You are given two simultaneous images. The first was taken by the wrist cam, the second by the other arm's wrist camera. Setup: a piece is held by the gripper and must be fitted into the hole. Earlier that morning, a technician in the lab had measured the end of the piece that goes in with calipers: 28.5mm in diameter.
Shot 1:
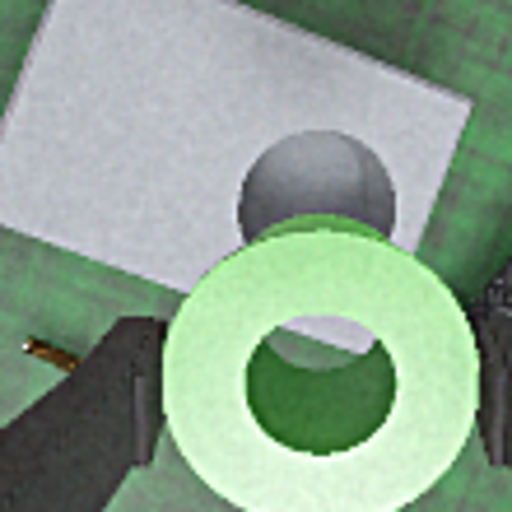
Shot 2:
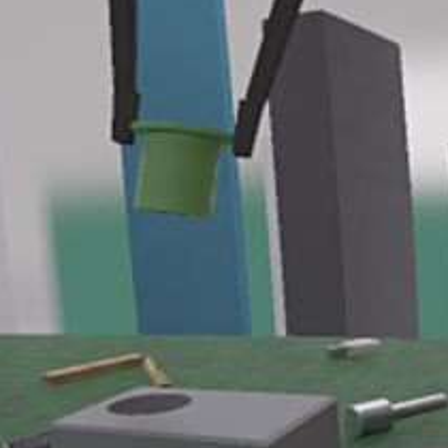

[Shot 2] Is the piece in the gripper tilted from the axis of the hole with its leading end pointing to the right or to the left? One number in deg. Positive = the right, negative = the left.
-13

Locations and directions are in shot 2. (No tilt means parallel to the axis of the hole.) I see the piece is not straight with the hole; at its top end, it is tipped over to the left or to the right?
It is tipped to the right.

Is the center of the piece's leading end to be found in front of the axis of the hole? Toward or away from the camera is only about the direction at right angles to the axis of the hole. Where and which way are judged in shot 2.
no

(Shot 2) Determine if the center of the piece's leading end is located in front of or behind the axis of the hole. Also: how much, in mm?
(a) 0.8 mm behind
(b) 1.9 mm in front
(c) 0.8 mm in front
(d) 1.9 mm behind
d

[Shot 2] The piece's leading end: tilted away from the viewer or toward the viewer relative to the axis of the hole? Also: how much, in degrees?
toward, 3 degrees

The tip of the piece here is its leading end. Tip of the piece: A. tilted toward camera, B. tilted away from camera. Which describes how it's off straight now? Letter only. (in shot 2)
A

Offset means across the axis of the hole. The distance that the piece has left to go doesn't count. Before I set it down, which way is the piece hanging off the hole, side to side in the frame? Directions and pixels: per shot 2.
Right

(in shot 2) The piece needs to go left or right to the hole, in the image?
Left

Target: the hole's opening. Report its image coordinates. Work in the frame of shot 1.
(318, 210)

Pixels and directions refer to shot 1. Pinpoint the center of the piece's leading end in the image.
(320, 310)

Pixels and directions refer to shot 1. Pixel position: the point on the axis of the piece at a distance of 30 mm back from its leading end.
(320, 384)

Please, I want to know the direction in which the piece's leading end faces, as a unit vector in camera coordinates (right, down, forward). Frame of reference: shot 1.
[0.00, -0.16, 0.99]

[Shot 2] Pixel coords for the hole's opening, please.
(149, 403)

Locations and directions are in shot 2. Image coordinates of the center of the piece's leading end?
(172, 213)

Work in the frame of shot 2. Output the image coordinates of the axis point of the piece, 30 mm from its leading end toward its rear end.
(183, 132)

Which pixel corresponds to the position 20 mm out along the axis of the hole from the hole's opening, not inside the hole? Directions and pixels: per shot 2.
(144, 351)

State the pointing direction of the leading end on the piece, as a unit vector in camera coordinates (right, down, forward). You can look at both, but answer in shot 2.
[-0.14, 0.98, 0.18]

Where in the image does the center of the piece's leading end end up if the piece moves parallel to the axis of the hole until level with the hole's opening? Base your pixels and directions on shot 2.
(189, 398)

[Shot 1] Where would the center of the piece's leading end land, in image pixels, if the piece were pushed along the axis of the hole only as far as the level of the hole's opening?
(247, 237)
